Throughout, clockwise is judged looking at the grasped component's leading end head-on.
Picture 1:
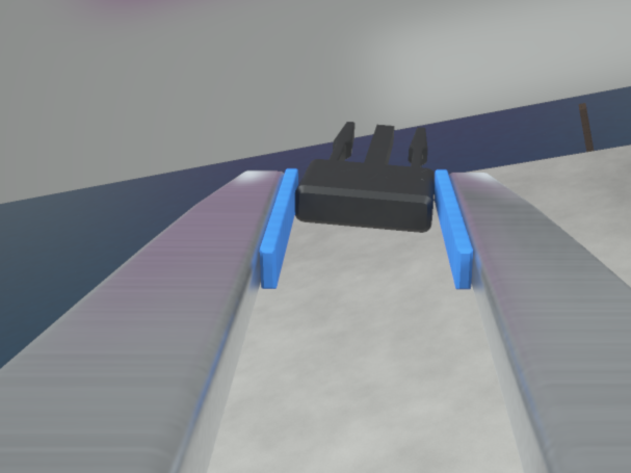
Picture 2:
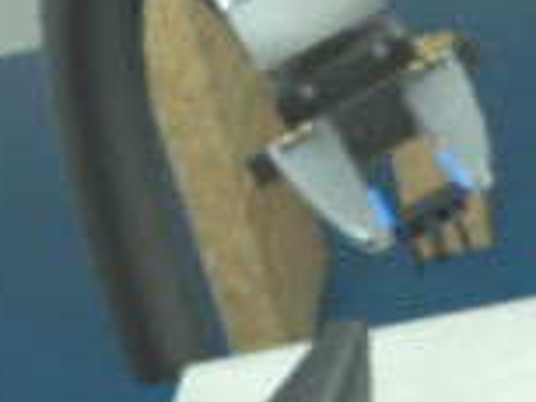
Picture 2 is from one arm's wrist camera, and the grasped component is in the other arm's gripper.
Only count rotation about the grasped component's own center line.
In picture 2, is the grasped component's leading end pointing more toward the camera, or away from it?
toward

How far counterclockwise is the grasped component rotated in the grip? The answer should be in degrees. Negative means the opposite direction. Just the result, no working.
2
